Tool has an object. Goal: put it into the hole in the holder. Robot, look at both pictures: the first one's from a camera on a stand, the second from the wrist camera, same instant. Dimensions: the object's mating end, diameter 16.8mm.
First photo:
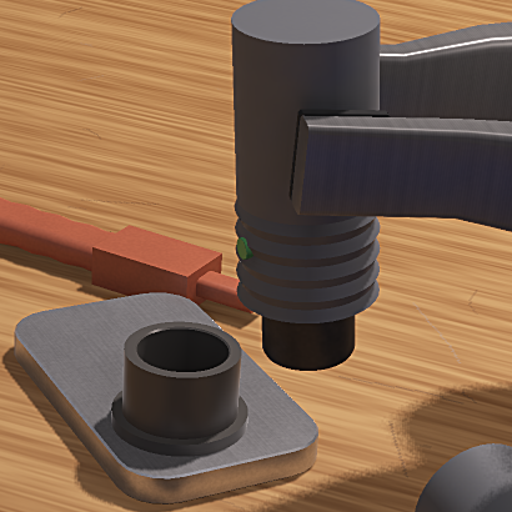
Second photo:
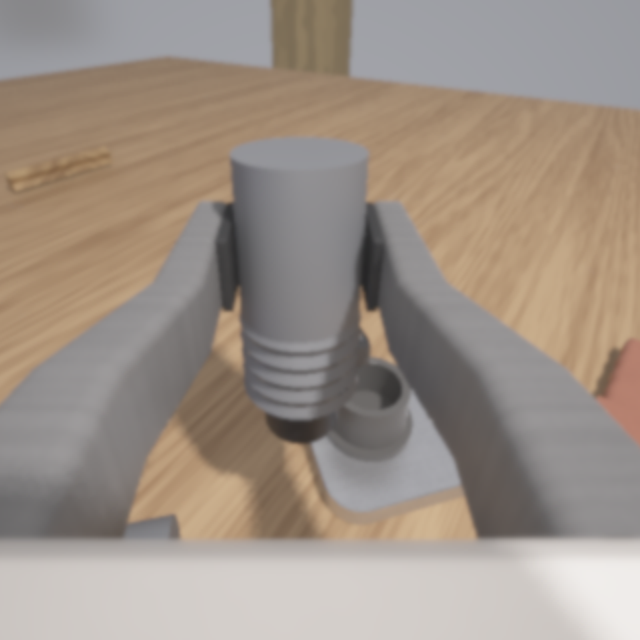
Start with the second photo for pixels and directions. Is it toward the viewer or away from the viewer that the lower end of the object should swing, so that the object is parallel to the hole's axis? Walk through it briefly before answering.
If it were straight, the object would be seen about 40° from end-on
It's seen about 45° from end-on
Its back end leans 45 - 40 = 5° away from the viewer, so its lower end points toward the viewer
=> Away
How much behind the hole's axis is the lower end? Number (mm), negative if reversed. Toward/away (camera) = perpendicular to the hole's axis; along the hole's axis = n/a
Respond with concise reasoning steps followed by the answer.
The second photo: lower end at (300, 416), hole at (370, 384)
The first photo: lower end at (308, 348), hole at (182, 349)
Let g be the gap along the axis, d the offset away from the second photo's camera, and s the offset to the right in the second photo
s ≈ -17.3 mm
In the second photo it looks -9.7 mm out along the axis: 0.69 g + 0.72 d + 0.07 s = -9.7
In the first photo it looks 22.6 mm across the axis (right is positive): -1.0 d - 0.08 s = 22.6
Solving: g = 9.8 mm, d = -21.2 mm
=> -21.2
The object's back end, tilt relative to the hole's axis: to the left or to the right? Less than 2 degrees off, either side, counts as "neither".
neither
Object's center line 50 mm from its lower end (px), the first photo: (306, 90)
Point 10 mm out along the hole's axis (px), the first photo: (185, 302)
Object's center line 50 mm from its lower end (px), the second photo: (299, 218)
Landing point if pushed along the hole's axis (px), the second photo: (300, 443)
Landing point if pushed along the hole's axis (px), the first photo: (304, 395)
